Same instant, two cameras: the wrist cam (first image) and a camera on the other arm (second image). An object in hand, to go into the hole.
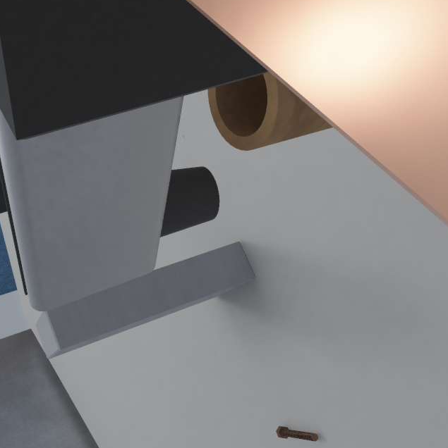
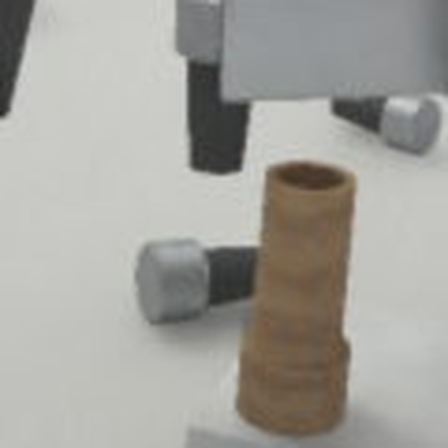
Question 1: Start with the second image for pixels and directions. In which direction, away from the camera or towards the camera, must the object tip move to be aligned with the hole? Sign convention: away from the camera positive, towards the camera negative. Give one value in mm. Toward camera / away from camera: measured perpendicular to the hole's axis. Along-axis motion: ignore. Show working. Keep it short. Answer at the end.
The second image: tip at [215, 167], hole at [310, 177]
The first image: tip at [205, 193], hole at [239, 95]
Let g be the gap along the axis, d the offset away from the second image's camera, and s the offset to the right in the second image
s ≈ -19.1 mm
In the second image it looks 0.1 mm out along the axis: 0.94 g + 0.35 d + 0.01 s = 0.1
In the first image it looks 16.7 mm across the axis (down is positive): -0.8 d - 0.6 s = 16.7
Solving: g = 2.7 mm, d = -6.5 mm
Answer: 6.5
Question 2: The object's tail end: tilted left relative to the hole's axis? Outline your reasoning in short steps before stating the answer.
Tip at [215, 167]
10 mm back along its center line: [218, 117]
If it were straight, that would be at [219, 118]
The difference has a component of 1.6 px left
At about 5.07 px/mm, that's 1.6 / 5.07 = 0.3 mm
Its tail end leans asin(0.3 / 10) = 2° that way, so its tip points right
Answer: yes
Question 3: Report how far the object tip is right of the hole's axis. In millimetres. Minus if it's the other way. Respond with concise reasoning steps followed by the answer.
Tip at [215, 167], hole at [310, 177]
Gap along the axis ≈ 2.8 mm
Pushed straight in, it lands at [214, 180]
Its miss has a component of 95.4 px left
Scale that way ≈ 4.99 px/mm
Offset = 95.4 / 4.99 = 19.1 mm
Answer: -19.1
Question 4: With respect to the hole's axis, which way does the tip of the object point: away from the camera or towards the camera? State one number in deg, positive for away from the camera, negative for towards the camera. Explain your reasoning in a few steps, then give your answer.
If it were straight, the object would be seen about 70° from end-on
It's seen about 75° from end-on
Its tail end leans 75 - 70 = 5° away from the camera, so its tip points towards the camera
Answer: -5
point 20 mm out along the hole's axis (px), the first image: [134, 120]
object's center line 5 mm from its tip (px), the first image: [182, 198]
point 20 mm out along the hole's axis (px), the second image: [319, 81]
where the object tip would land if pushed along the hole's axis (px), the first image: [217, 190]
